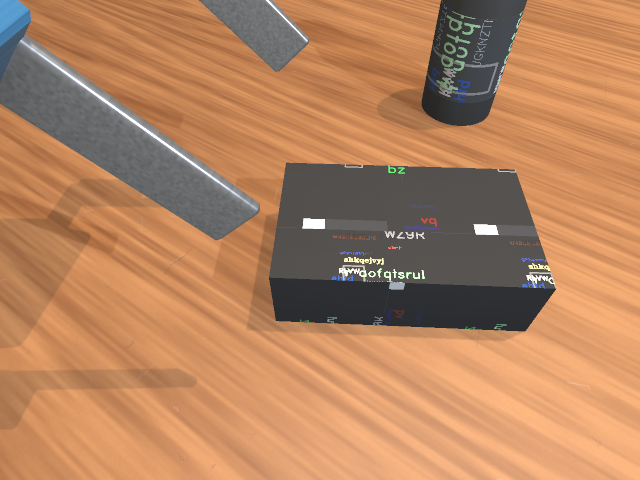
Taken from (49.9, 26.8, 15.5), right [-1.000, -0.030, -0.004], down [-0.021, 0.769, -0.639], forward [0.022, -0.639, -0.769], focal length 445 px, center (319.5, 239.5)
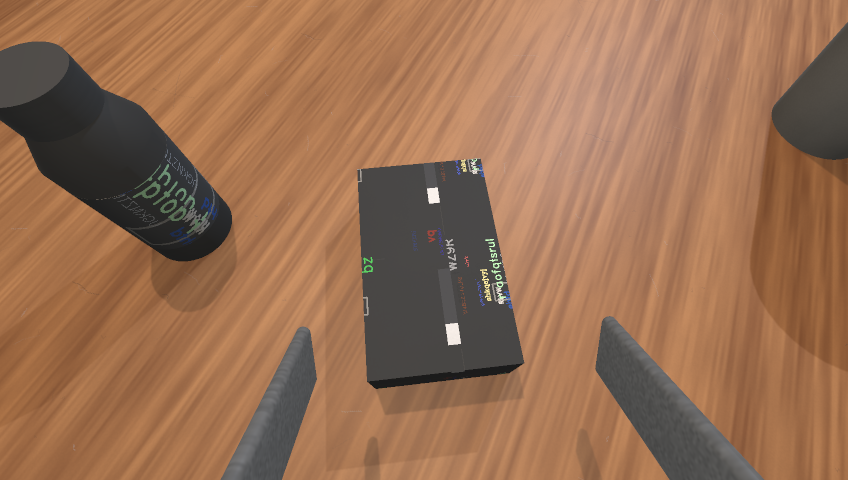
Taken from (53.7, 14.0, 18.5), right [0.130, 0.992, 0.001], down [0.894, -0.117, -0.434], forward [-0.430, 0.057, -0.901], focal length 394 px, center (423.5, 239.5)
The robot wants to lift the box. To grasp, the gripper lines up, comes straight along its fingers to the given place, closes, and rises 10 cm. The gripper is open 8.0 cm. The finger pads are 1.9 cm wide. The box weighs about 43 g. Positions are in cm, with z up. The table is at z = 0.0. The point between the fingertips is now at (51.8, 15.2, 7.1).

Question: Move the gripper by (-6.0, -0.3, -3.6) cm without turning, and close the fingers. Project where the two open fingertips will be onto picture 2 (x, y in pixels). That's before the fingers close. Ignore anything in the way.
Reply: (328, 226) and (513, 220)

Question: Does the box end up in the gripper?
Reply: No

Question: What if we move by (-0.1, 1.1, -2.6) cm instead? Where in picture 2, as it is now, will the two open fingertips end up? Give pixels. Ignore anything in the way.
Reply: (365, 359) and (596, 351)

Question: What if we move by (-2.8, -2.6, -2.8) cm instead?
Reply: (261, 298) and (476, 291)

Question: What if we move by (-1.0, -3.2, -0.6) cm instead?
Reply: (212, 336) and (476, 327)
